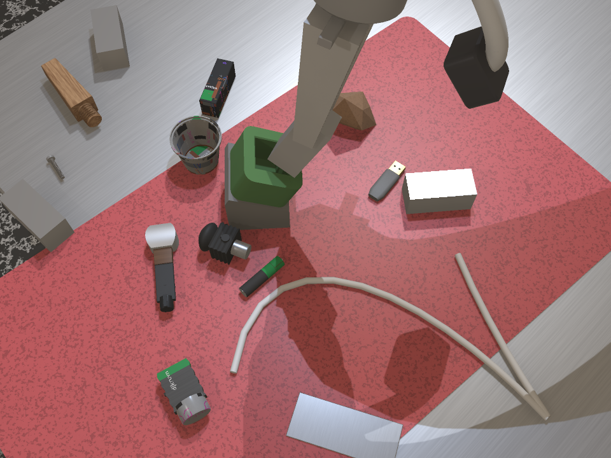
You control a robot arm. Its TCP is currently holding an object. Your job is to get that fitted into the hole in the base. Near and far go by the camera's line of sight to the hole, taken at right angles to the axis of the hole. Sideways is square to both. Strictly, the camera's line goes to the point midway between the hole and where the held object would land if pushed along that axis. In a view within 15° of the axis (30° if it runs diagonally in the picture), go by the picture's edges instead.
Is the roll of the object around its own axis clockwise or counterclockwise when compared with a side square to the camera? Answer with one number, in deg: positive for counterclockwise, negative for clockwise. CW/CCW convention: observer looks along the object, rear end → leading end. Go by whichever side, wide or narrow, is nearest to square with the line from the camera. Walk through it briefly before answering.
Across its leading end, its midline runs from [273, 148] to [300, 166]
Square to the camera, that would run from [274, 146] to [299, 168]
So it's rolled about 9° counterclockwise
So: 9

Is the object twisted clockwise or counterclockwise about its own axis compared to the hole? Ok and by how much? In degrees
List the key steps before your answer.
Across its leading end, its midline runs from [273, 148] to [300, 166]
Matched to the hole, that would run from [272, 154] to [301, 161]
So it's rolled about 27° clockwise
So: Clockwise, 27°
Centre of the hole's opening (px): [272, 155]
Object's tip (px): [287, 157]
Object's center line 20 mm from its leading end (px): [298, 145]
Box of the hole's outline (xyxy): [255, 136, 290, 174]
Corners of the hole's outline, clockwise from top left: [255, 136], [288, 144], [290, 174], [256, 167]
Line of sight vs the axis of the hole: 40°
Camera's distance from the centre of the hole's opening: 56.5 cm
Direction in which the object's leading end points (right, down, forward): [-0.46, 0.42, 0.78]
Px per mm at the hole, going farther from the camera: 0.9
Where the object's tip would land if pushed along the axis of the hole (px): [283, 162]
